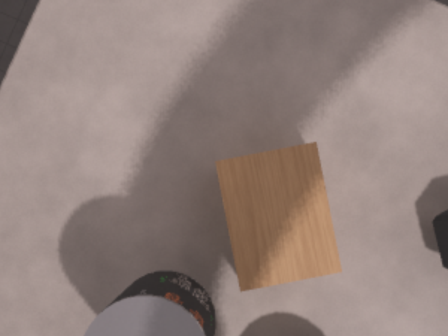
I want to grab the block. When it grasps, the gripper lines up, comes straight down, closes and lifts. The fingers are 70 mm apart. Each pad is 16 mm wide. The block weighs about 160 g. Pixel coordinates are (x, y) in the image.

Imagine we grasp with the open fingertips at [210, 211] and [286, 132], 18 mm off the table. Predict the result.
It slips out as the fingers close.
